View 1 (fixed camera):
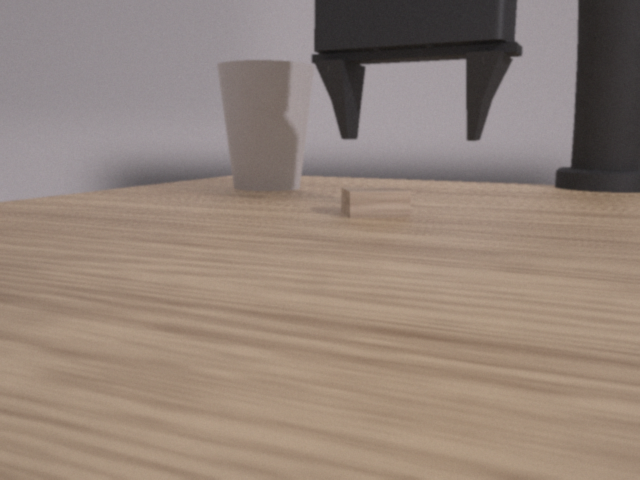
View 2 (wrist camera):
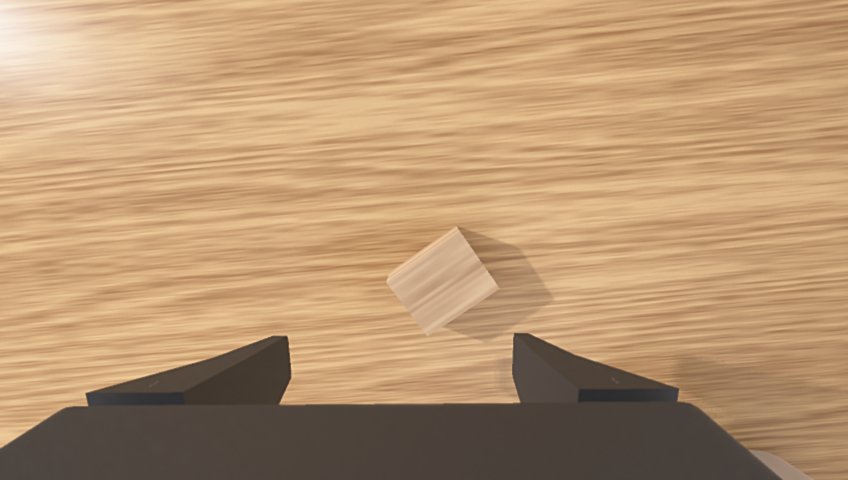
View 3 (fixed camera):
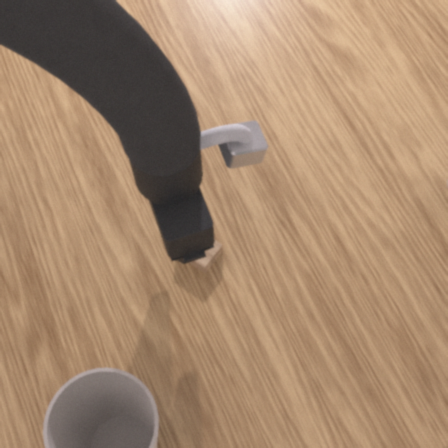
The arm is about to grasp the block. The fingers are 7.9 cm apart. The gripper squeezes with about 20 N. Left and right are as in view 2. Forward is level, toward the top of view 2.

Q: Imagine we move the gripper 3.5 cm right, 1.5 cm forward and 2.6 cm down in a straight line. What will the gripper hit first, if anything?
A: Nothing
